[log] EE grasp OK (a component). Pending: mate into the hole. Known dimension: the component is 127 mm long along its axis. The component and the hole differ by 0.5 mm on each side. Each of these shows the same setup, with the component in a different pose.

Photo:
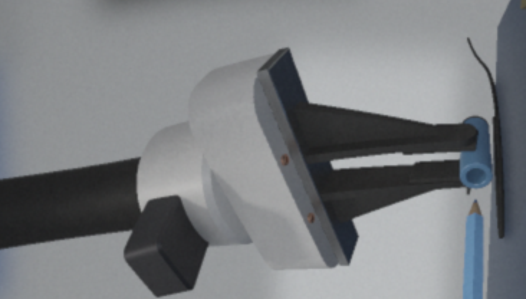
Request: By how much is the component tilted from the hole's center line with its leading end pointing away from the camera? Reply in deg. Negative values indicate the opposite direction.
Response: 0
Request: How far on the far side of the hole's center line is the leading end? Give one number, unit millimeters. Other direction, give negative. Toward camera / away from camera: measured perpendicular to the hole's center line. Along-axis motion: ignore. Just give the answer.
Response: -3.8
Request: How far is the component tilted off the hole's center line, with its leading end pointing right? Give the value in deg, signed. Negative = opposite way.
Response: 2
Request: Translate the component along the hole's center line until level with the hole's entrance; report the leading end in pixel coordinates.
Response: [474, 169]

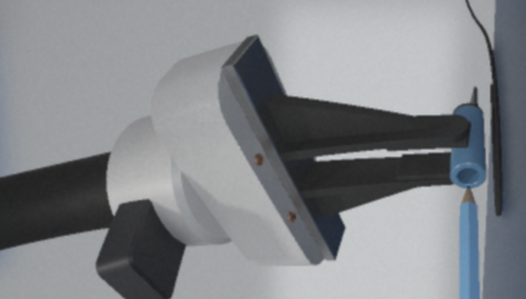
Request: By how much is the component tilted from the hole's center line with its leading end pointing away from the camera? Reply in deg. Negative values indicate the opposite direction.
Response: 0
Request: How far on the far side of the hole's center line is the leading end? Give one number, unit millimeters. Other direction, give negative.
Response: 0.0
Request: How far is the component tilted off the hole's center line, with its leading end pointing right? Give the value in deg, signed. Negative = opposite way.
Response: 0
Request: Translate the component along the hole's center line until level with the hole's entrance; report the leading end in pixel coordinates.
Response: [468, 176]

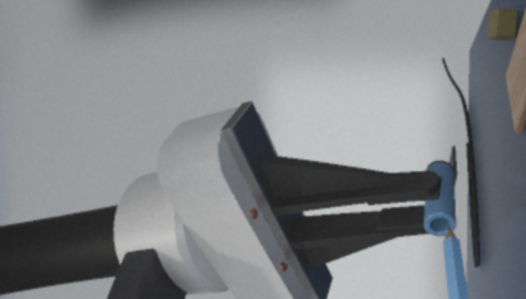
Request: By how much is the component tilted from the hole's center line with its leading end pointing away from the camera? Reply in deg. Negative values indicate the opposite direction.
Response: 10
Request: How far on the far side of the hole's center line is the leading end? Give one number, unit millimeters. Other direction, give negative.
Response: -6.3
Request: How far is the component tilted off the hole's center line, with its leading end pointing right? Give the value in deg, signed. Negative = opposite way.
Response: -3
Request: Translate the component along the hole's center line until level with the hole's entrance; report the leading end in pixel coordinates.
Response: [448, 213]

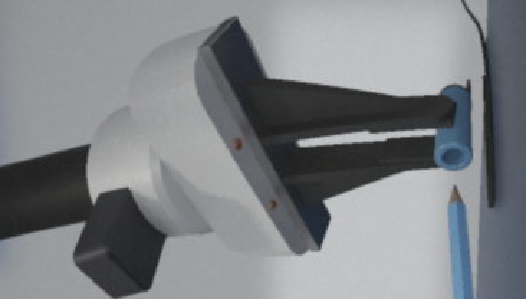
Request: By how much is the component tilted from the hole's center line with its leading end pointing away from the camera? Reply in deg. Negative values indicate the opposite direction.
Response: 0
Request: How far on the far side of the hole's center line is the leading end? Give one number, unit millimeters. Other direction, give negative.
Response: 9.6
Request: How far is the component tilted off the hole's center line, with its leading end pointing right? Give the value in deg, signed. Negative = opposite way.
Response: -3
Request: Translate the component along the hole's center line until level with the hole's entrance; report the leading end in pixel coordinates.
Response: [454, 178]

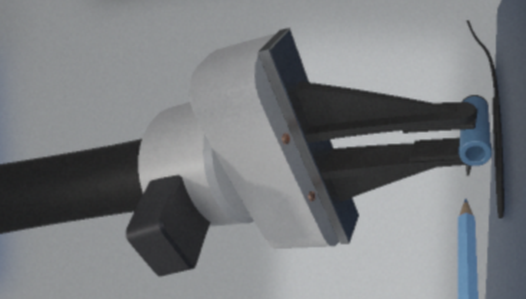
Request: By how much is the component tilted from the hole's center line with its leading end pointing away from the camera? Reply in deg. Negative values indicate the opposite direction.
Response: 2
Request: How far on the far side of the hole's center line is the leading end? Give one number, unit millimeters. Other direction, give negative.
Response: 0.8
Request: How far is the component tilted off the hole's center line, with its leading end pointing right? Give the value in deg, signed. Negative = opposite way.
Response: -1
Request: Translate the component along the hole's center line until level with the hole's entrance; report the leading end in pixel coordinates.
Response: [465, 156]

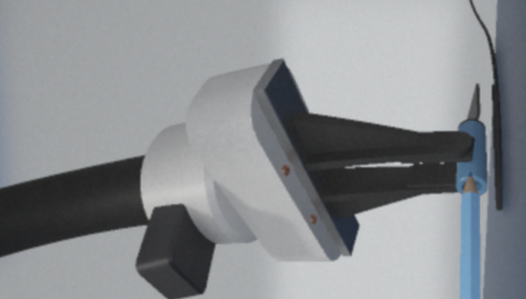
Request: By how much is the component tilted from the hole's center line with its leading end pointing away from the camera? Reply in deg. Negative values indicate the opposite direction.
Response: -3
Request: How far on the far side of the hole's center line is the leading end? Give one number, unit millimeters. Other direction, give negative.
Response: -27.9
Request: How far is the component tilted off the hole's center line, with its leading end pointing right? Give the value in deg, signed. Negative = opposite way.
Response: 0
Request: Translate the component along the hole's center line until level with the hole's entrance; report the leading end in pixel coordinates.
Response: [470, 137]

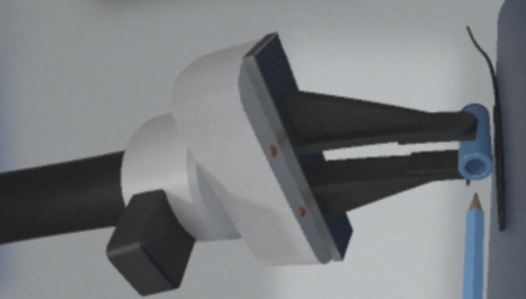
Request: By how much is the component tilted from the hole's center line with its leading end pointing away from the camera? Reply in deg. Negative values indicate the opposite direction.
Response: -2
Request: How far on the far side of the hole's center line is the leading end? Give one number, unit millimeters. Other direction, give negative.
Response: 2.7
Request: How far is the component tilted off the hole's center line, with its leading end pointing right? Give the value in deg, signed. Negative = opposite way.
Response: 2
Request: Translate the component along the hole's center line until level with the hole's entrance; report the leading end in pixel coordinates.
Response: [475, 173]

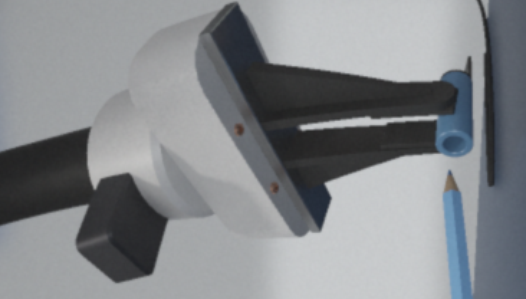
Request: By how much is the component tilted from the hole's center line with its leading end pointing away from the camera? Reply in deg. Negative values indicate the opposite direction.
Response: -3
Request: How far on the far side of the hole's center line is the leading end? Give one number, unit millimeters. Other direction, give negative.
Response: 3.6
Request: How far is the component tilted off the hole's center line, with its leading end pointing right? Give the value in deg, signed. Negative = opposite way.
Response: -5
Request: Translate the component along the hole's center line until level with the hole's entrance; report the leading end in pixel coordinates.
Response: [449, 152]
